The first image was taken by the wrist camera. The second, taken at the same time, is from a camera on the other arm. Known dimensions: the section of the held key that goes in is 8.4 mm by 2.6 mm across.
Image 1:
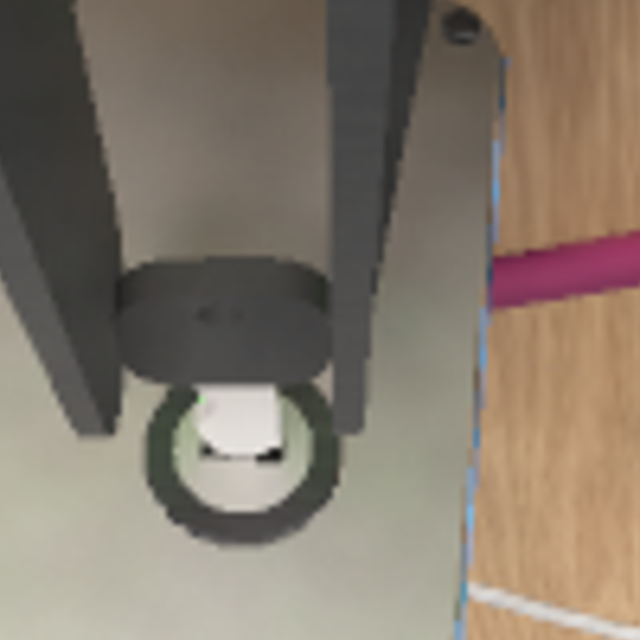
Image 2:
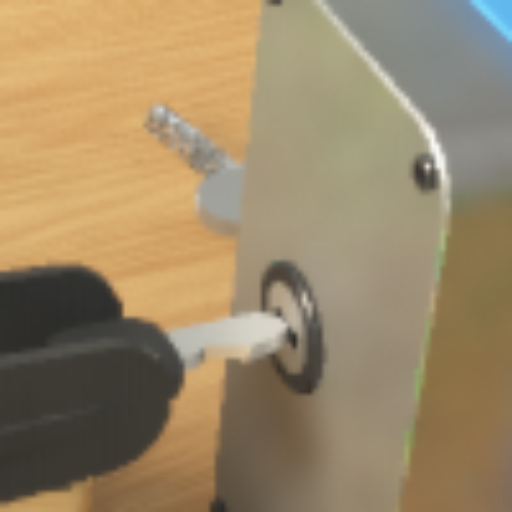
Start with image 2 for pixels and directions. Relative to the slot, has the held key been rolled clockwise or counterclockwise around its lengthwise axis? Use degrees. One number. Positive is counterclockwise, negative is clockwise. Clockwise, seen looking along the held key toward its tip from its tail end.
+7
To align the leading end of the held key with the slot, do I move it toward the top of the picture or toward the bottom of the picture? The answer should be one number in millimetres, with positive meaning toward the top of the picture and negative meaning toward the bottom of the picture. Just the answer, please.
+0.2
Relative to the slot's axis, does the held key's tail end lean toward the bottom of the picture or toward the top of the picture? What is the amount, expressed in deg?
0°
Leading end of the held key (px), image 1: (241, 445)
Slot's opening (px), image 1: (242, 447)
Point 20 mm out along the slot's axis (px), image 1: (230, 367)
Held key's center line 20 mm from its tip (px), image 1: (229, 364)
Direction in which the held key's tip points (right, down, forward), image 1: [-0.03, 0.37, 0.93]
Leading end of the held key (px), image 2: (284, 329)
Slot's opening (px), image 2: (286, 327)
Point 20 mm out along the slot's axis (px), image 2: (165, 354)
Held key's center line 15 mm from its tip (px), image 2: (194, 348)
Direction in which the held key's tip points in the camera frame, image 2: [0.90, -0.12, 0.41]
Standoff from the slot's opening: 0.3 mm
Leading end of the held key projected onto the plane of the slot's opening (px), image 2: (286, 329)
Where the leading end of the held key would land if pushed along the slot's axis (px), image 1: (241, 446)
